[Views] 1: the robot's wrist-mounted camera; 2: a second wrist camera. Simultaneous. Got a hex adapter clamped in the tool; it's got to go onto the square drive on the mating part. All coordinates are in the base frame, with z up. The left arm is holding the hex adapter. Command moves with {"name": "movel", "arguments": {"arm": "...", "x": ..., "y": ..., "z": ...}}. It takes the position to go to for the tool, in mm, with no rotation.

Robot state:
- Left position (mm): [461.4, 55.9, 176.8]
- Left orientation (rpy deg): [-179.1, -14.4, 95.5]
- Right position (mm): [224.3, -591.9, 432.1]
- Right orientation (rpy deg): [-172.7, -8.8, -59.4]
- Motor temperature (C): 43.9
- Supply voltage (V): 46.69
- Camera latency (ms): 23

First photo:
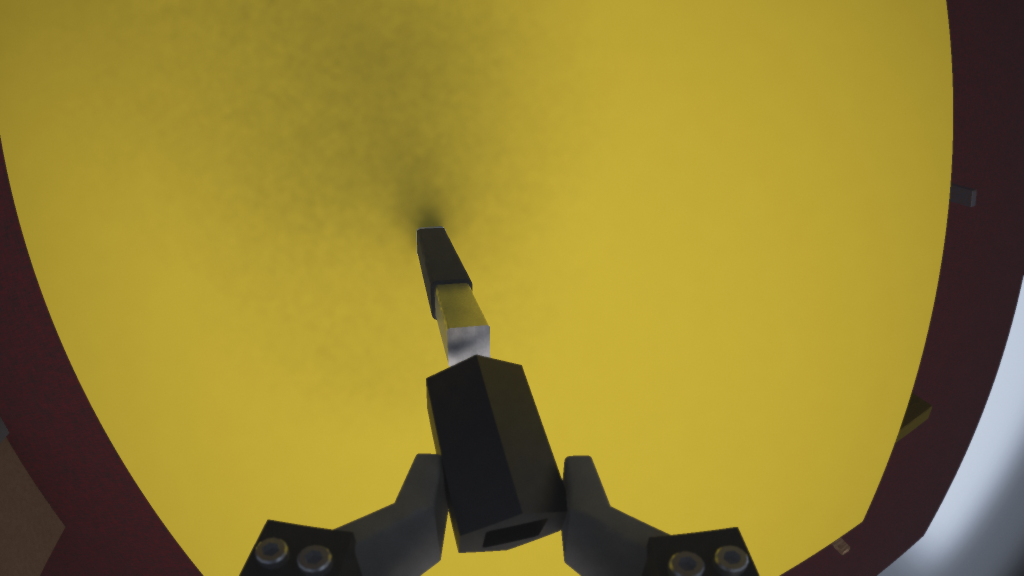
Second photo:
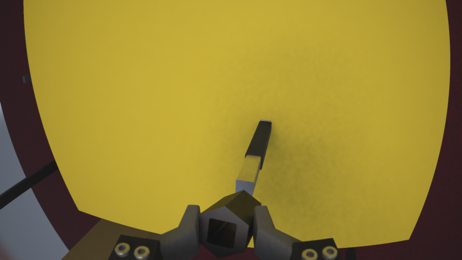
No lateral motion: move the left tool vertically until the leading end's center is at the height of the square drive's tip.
{"name": "movel", "arguments": {"arm": "left", "x": 461.4, "y": 55.9, "z": 153.6}}
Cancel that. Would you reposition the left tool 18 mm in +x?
{"name": "movel", "arguments": {"arm": "left", "x": 479.4, "y": 55.9, "z": 176.8}}
